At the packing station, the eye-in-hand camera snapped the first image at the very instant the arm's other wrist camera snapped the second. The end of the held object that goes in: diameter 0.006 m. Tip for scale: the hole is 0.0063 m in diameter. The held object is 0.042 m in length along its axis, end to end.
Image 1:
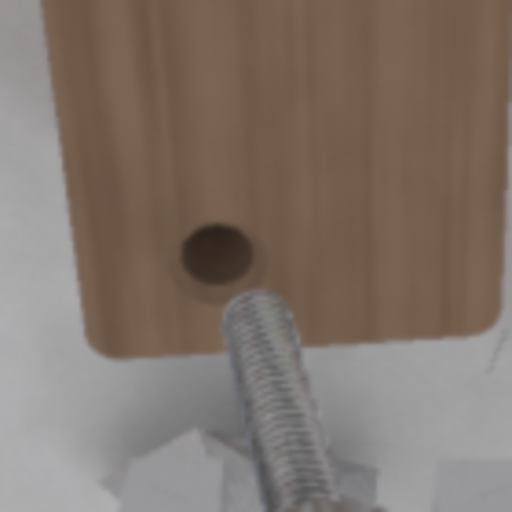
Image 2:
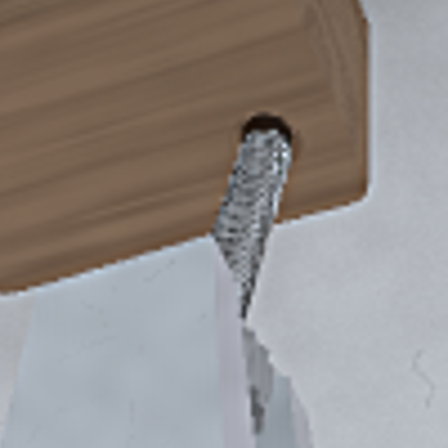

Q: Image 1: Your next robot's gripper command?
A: Tilt the held object's tail end 5° left and 5° farther from the camera, pivoting on its tip. Shift the held object 2.9 mm left and 1.7 mm closer to the camera. Then push it straight in.
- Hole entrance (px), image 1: [217, 262]
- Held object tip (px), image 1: [255, 318]
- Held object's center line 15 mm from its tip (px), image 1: [280, 415]
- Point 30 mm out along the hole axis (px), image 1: [230, 490]
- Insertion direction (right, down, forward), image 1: [-0.08, -0.65, 0.76]
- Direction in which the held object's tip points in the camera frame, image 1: [-0.16, -0.57, 0.81]
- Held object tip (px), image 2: [266, 150]
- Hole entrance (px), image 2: [265, 142]
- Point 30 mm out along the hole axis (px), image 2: [246, 316]
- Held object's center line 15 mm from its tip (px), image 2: [242, 229]
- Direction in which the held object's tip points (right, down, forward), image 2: [0.22, -0.64, 0.74]
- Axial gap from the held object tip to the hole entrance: 6.1 mm
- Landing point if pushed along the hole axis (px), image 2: [270, 119]
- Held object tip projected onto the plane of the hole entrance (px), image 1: [252, 277]
